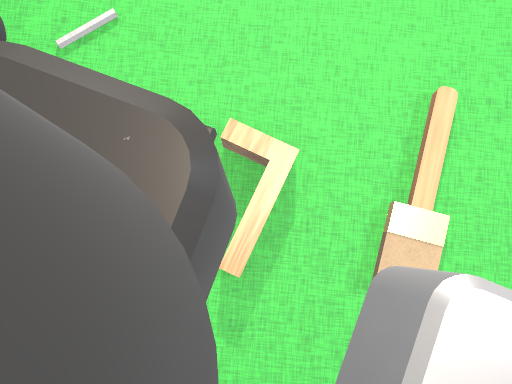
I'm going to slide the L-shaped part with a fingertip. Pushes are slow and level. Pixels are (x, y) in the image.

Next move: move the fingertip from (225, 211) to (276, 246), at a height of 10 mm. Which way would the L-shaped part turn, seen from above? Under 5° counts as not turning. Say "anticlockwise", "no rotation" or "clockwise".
anticlockwise
